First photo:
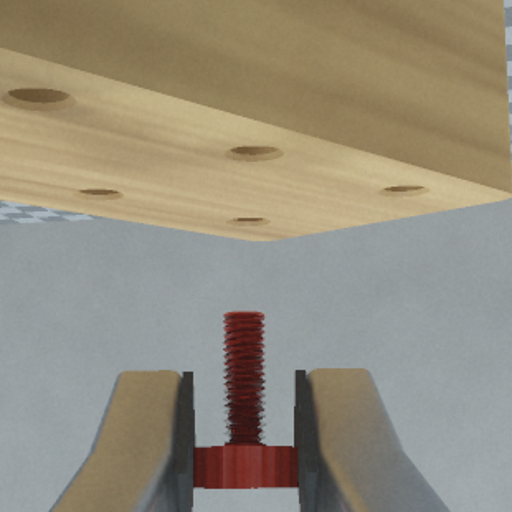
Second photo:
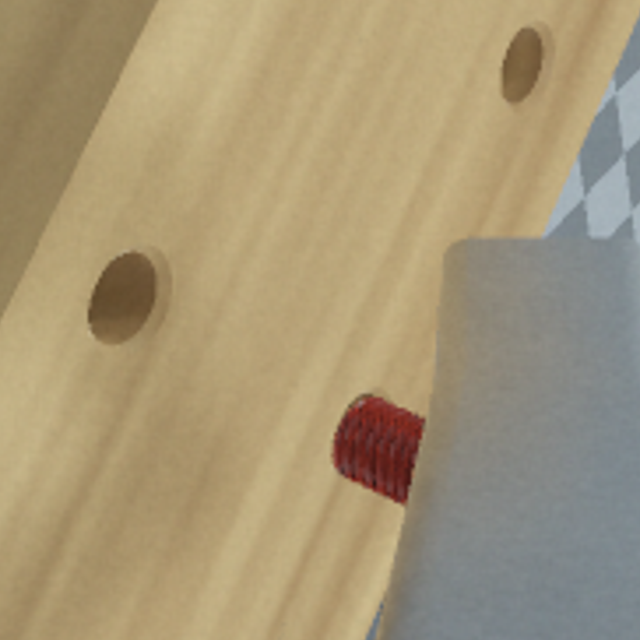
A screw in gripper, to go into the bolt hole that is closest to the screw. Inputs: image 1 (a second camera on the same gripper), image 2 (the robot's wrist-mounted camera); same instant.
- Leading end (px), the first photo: (244, 314)
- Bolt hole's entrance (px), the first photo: (253, 153)
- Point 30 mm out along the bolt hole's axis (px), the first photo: (256, 363)
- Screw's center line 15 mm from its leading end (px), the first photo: (244, 424)
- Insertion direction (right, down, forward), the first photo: [-0.01, -0.99, 0.13]
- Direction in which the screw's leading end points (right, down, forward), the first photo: [-0.01, -0.98, 0.19]
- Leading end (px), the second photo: (359, 436)
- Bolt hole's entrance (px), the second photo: (130, 302)
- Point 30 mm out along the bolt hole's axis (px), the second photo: (461, 428)
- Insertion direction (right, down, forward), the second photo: [-0.82, -0.26, 0.51]
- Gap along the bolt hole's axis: 0.023 m
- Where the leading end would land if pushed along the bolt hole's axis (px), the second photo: (108, 337)
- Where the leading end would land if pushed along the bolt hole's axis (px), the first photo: (241, 149)
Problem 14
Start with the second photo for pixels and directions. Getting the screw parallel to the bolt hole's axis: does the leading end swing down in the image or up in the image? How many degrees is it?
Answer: 2° down
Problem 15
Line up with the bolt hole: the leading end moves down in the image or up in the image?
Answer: Up
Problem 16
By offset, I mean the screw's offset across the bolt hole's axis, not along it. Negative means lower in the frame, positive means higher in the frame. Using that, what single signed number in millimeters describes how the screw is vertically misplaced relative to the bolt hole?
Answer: -3 mm
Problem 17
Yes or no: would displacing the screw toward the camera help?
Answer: No
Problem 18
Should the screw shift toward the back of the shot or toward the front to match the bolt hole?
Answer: Toward the back
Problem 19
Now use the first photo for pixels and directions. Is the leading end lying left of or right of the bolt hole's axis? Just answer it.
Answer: Left
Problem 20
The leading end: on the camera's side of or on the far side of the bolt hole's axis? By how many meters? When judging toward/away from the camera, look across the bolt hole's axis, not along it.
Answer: 0.003 m to the camera's side
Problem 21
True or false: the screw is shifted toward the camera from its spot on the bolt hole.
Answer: True
